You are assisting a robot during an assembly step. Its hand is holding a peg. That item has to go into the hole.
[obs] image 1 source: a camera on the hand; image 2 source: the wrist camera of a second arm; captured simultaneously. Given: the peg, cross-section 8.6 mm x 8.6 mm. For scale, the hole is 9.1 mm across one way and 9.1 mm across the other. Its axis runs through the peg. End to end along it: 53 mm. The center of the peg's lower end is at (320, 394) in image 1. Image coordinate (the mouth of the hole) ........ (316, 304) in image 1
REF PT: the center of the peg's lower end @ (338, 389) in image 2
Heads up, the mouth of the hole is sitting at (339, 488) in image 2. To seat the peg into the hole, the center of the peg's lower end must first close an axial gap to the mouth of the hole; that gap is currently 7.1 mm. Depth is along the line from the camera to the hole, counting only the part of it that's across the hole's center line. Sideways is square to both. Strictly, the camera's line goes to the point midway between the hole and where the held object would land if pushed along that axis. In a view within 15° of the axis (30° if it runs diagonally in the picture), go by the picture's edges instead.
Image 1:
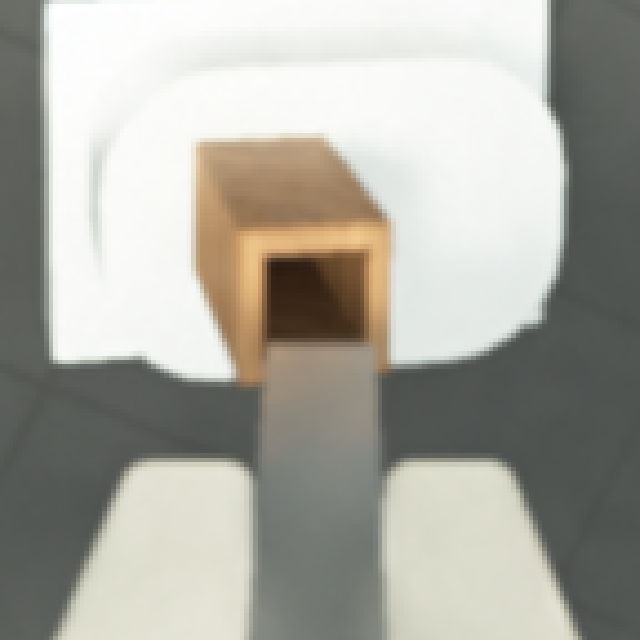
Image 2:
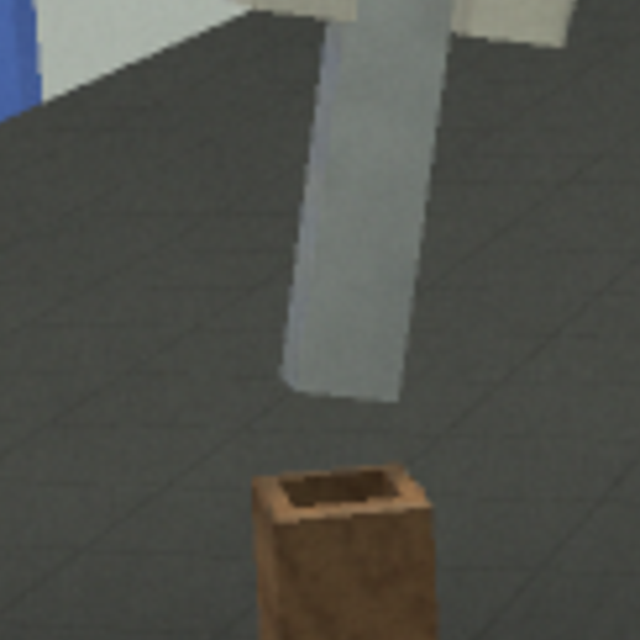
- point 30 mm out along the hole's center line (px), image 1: (401, 454)
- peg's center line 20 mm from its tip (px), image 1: (318, 528)
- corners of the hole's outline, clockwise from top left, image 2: (277, 480), (383, 469), (403, 497), (293, 508)
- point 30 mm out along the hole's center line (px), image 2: (319, 123)
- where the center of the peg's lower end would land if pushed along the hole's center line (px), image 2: (342, 472)
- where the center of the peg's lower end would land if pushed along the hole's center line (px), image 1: (303, 360)

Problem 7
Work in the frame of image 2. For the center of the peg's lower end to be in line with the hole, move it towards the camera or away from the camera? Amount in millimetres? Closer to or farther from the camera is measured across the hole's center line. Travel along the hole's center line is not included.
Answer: 4.9 mm towards

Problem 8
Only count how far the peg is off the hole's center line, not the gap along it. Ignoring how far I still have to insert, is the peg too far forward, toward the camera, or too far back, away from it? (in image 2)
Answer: It's too far back.

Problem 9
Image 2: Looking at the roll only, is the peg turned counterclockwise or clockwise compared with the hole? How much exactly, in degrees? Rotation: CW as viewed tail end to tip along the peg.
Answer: 0 degrees

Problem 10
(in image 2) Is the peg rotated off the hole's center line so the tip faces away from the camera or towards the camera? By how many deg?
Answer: 6 degrees towards

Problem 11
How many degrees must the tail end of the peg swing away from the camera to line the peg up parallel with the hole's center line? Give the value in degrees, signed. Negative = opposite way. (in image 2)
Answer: -6
